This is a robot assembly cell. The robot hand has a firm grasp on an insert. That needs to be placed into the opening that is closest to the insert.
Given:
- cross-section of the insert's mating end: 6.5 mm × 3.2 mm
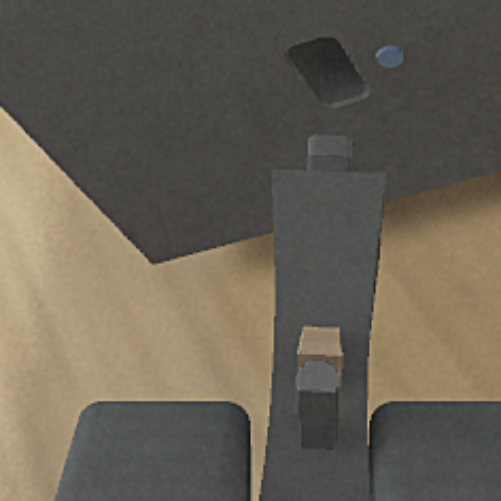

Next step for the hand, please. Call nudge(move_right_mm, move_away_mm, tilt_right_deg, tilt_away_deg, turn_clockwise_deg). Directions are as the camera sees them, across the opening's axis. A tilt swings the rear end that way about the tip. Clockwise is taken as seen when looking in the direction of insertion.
nudge(0.0, 0.3, 3, -5, -24)
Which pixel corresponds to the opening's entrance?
(328, 73)
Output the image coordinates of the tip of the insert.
(330, 159)
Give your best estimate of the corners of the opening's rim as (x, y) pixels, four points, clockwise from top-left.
(283, 51), (333, 36), (371, 94), (323, 108)
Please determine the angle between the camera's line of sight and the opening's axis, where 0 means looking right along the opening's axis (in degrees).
49°
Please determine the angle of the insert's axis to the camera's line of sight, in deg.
57°
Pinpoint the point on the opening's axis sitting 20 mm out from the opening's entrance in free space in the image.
(334, 300)
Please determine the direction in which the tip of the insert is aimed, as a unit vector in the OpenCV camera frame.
[0.05, -0.76, 0.65]
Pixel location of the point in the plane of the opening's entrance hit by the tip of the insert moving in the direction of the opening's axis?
(327, 71)
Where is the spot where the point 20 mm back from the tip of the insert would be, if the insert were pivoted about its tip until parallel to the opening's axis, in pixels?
(337, 417)
